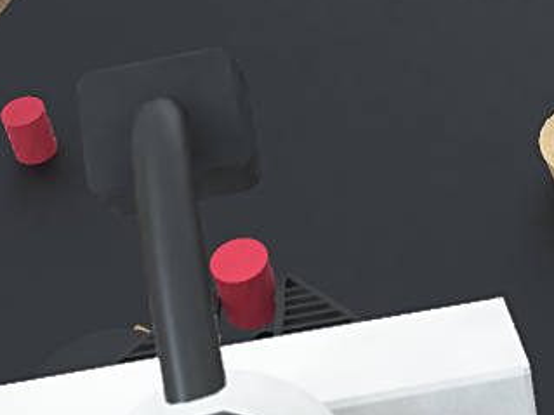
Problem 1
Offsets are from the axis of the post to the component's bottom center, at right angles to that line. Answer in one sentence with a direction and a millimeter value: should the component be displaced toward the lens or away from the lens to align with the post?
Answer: It should be displaced 2.1 mm toward the lens.
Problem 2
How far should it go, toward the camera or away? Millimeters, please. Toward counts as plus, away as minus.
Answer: +2.1 mm
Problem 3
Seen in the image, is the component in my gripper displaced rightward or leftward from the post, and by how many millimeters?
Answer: Leftward, 1.3 mm
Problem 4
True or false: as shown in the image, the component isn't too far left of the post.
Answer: False
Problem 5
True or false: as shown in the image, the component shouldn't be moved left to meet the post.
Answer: True
